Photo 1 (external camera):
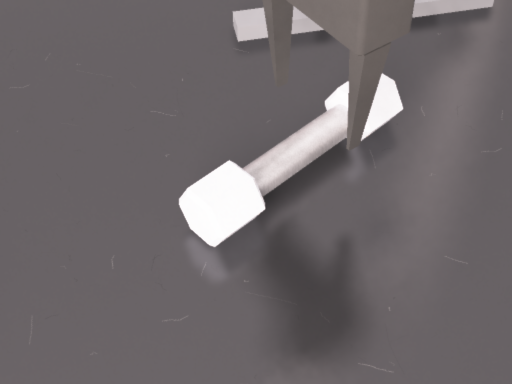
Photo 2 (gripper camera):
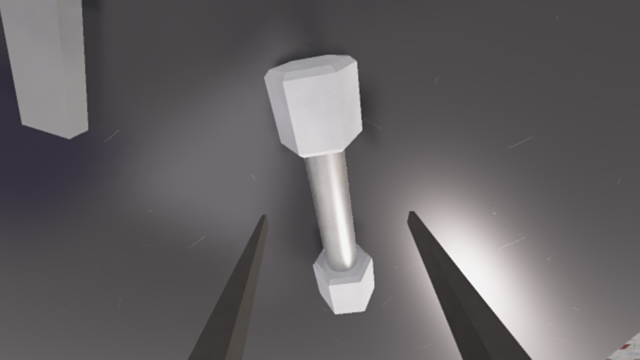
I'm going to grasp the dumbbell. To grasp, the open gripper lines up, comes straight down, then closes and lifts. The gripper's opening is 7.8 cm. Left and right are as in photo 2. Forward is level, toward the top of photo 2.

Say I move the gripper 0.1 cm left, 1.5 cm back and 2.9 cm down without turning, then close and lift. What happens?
It's held firmly, and lifts cleanly.
